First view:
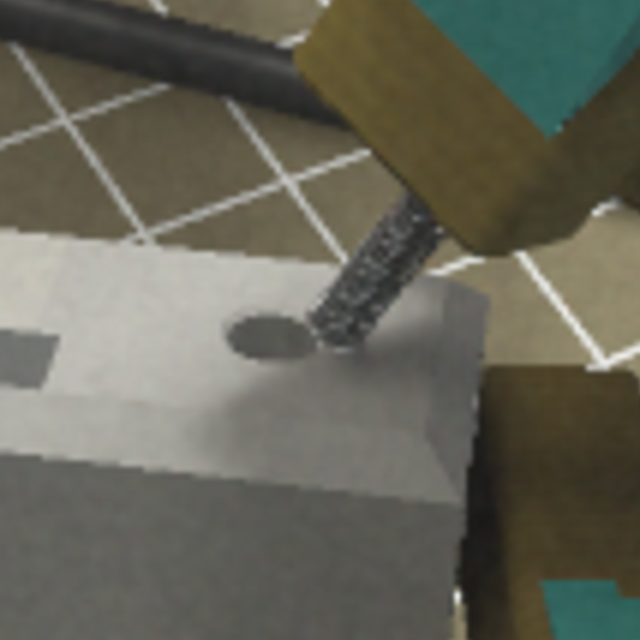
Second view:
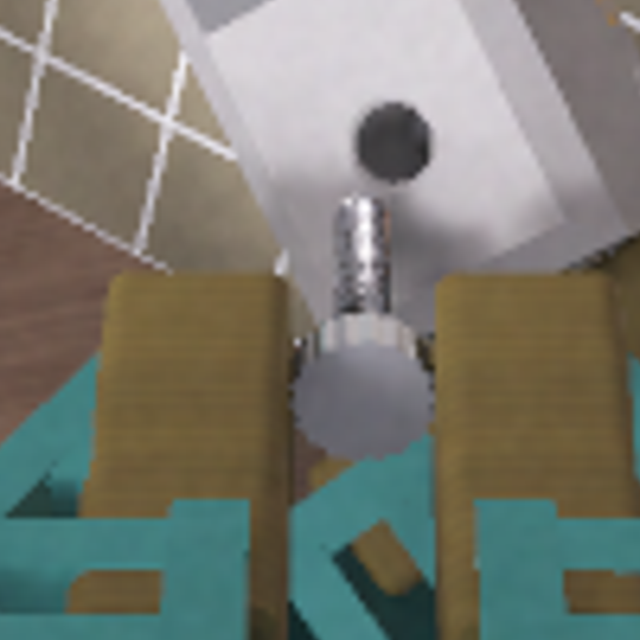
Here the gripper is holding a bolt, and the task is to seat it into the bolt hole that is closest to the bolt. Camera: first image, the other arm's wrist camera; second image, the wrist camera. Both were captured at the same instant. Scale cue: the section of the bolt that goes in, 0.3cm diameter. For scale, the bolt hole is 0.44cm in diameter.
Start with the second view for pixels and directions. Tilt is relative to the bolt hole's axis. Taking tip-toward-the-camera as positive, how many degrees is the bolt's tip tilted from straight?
-11 degrees
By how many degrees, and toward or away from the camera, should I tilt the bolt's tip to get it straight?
11 degrees, toward the camera.
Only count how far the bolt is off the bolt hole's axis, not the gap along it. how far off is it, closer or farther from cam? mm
farther, 2 mm
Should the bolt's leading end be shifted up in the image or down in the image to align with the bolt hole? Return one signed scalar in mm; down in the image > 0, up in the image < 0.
-3
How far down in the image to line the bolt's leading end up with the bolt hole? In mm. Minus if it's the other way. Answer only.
-3
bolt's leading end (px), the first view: (329, 332)
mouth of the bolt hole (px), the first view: (272, 333)
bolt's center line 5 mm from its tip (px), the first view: (390, 256)
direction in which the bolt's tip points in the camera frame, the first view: [-0.52, 0.66, 0.54]
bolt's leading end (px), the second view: (363, 216)
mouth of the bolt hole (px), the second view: (392, 143)
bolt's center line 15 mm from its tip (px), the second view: (363, 371)
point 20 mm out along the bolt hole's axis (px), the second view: (263, 174)
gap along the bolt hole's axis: 2 mm
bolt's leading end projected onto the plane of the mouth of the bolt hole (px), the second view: (375, 213)
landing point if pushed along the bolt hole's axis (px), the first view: (326, 368)
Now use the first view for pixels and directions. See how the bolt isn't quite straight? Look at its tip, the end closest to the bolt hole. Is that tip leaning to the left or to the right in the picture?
Left
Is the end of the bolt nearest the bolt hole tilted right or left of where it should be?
left
